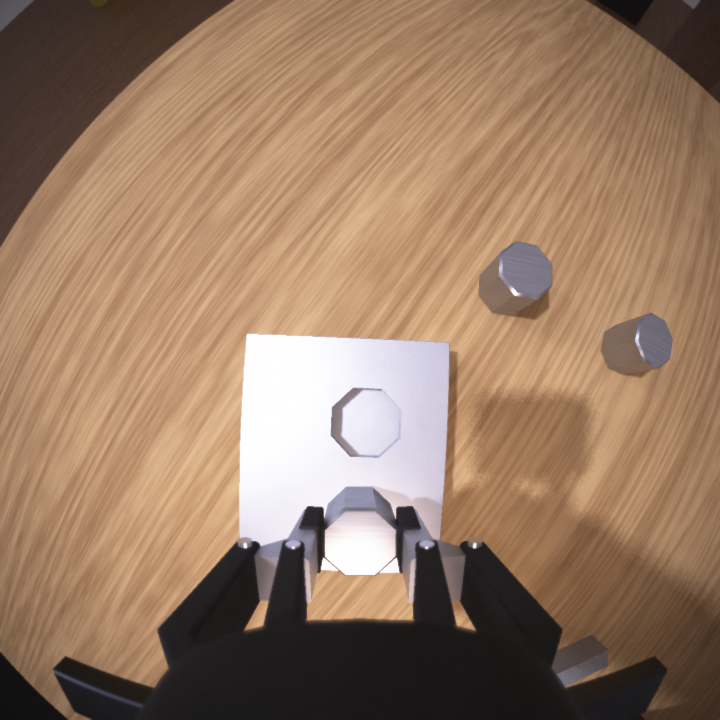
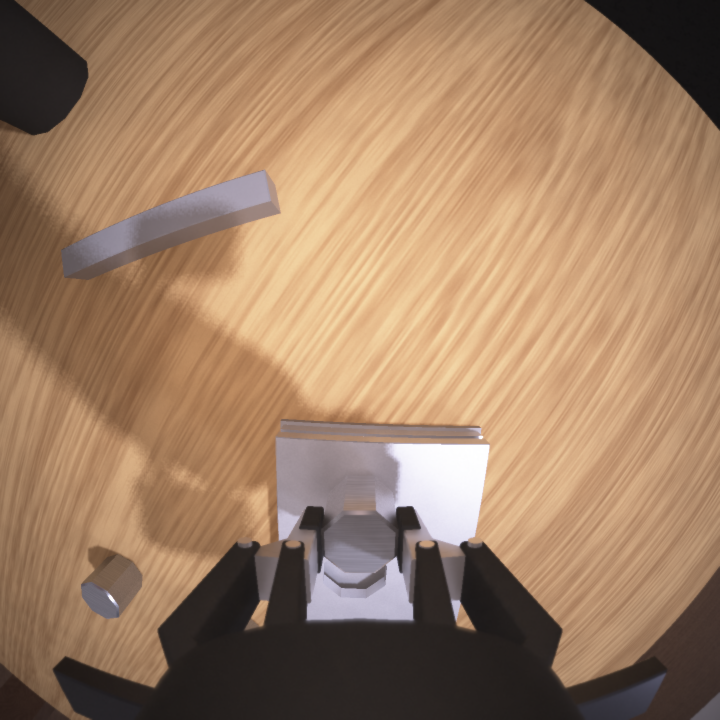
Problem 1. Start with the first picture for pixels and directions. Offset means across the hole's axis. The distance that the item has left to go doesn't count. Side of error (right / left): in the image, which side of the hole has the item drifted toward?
Left
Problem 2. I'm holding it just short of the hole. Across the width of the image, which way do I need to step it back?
To the right.
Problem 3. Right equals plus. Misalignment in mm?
-3.1 mm
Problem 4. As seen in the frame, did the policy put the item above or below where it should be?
Below
